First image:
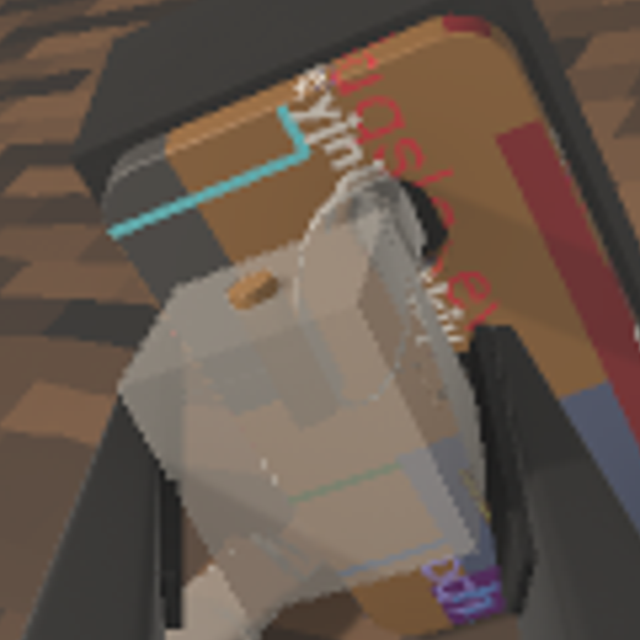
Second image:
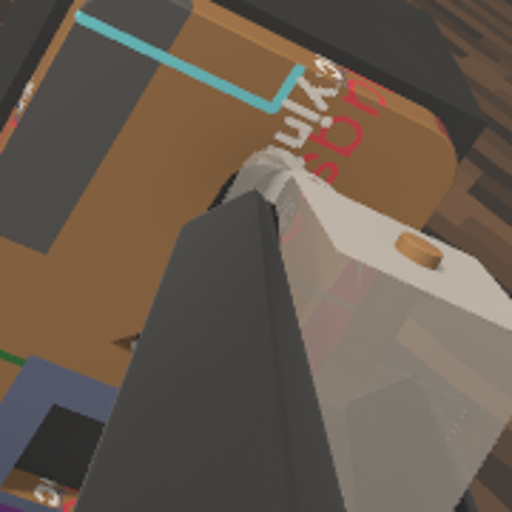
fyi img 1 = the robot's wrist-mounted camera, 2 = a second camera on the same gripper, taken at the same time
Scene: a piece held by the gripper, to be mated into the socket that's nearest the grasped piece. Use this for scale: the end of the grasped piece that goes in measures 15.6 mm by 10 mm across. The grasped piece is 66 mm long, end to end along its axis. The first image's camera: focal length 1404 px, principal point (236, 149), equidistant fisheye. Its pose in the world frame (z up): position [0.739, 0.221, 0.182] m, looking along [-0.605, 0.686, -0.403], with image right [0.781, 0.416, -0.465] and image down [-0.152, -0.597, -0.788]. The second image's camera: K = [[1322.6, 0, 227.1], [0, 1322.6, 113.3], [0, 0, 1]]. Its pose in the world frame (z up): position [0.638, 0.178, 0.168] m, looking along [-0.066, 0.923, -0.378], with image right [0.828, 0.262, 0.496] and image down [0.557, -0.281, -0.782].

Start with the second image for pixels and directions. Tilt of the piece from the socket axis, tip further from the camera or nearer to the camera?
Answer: further
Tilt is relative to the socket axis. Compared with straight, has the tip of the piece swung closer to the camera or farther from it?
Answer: farther
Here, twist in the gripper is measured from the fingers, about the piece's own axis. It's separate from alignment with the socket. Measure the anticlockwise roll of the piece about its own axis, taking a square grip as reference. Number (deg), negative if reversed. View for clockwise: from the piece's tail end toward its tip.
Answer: +25
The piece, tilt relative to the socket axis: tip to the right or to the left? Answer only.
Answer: left
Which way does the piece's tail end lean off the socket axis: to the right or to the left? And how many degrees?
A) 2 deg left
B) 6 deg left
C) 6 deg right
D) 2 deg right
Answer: C
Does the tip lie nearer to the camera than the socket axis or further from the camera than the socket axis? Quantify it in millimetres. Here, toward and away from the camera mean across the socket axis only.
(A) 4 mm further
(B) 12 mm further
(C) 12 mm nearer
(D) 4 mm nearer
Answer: D
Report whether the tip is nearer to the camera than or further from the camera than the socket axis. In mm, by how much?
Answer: nearer, 4 mm
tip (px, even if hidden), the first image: (379, 216)
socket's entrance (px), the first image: (400, 233)
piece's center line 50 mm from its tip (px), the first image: (324, 390)
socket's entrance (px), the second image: (250, 215)
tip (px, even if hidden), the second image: (261, 194)
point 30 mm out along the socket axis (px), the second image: (270, 339)
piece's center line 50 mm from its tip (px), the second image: (338, 347)
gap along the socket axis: 2 mm
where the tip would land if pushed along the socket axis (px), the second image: (260, 188)
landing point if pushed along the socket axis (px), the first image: (379, 209)
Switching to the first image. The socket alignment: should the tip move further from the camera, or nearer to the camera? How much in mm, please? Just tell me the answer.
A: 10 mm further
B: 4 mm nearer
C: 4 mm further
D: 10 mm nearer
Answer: C
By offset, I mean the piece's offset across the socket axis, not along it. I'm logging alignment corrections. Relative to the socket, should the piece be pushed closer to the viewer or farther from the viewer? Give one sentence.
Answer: It should be pushed farther from the viewer.
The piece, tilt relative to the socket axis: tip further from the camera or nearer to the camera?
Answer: further
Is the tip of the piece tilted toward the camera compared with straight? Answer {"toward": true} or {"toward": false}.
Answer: {"toward": false}
